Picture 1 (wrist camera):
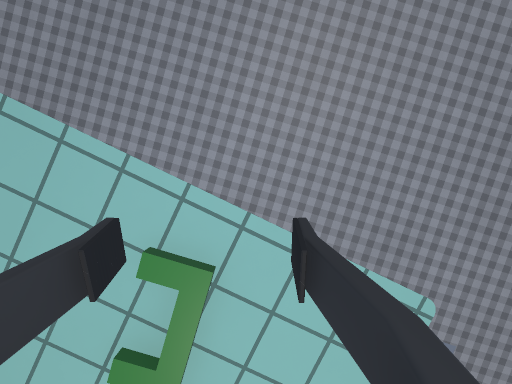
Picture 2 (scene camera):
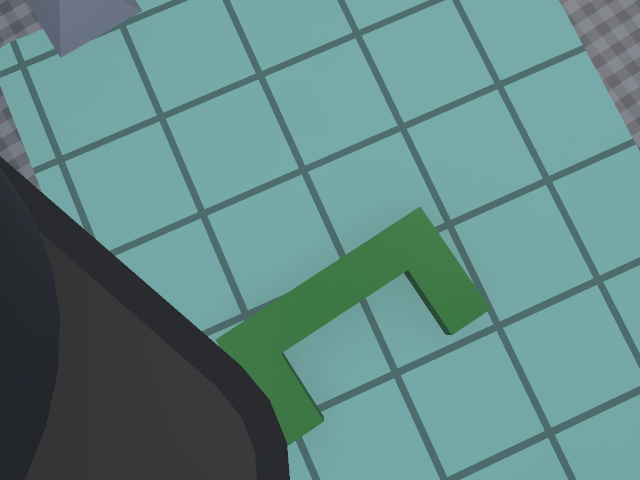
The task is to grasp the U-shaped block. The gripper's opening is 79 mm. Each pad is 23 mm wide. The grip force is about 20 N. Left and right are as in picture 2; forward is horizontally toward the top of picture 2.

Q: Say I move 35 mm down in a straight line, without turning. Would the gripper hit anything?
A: No.
